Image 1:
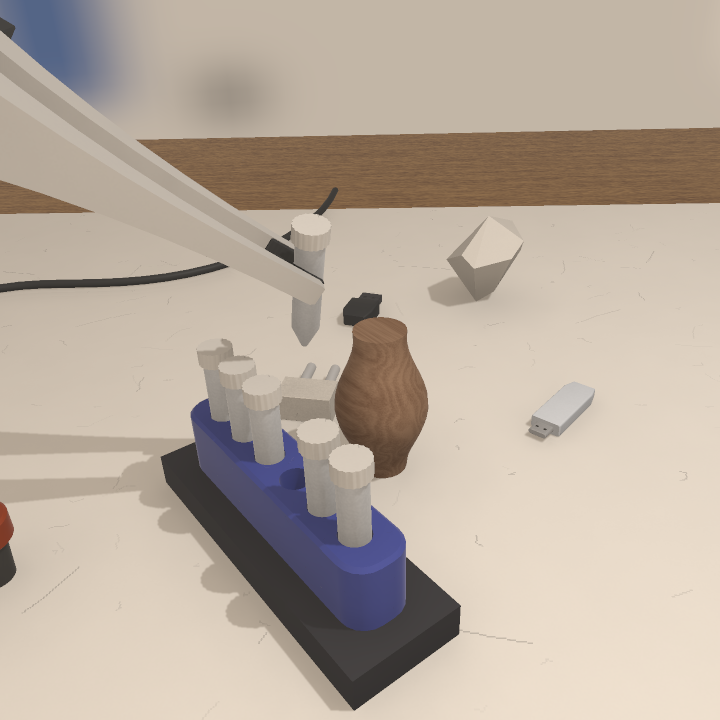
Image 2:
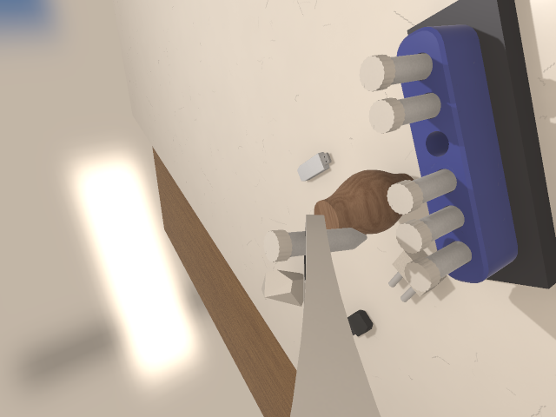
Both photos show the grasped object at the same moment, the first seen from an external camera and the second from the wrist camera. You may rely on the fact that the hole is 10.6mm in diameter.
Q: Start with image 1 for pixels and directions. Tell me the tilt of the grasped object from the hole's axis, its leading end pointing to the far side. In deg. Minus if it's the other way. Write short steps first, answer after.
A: If it were straight, the grasped object would be seen about 61° from end-on
It's seen about 48° from end-on
Its rear end leans 61 - 48 = 13° to the near side, so its leading end points to the far side
So: 13
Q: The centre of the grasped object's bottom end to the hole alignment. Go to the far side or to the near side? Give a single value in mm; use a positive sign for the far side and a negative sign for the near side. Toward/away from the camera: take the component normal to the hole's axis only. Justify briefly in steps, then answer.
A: Image 1: leading end at x=304, y=344, hole at x=295, y=478
Image 2: leading end at x=365, y=237, hole at x=436, y=144
Let g be the gap along the axis, d the offset away from image 1's camera, and s the offset to the right in image 1
s ≈ 7.1 mm
In image 1 it looks 46.6 mm out along the axis: 0.77 g + 0.64 d - 0.01 s = 46.6
In image 2 it looks 31.2 mm across the axis (down is positive): 0.82 d - 0.58 s = 31.2
Solving: g = 24.8 mm, d = 43.1 mm
So: -43.1
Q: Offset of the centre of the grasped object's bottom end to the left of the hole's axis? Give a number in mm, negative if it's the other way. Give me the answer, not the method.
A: -7.1
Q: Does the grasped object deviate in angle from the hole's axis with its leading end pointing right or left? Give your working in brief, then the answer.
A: Leading end at x=304, y=344
50 mm back along its center line: x=311, y=224
If it were straight, that would be at x=293, y=208
The difference has a component of 15.8 px right
At about 3.19 px/mm, that's 15.8 / 3.19 = 5.0 mm
Its rear end leans asin(5.0 / 50) = 6° that way, so its leading end points left
So: Left
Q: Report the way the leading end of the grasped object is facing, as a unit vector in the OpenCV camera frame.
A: [-0.10, 0.72, 0.68]
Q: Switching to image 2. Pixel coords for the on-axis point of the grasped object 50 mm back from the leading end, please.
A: x=271, y=246
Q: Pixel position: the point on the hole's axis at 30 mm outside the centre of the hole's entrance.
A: x=386, y=159
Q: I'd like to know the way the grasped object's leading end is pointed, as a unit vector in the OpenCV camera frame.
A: [0.86, -0.03, 0.51]
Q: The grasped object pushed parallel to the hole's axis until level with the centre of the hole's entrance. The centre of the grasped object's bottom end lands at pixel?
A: x=401, y=221
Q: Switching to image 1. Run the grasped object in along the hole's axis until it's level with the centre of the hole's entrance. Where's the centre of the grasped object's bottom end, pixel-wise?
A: x=309, y=401
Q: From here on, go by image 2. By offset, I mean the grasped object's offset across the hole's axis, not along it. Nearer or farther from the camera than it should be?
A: farther
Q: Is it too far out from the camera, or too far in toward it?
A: Too far out from the camera, 34.8 mm.
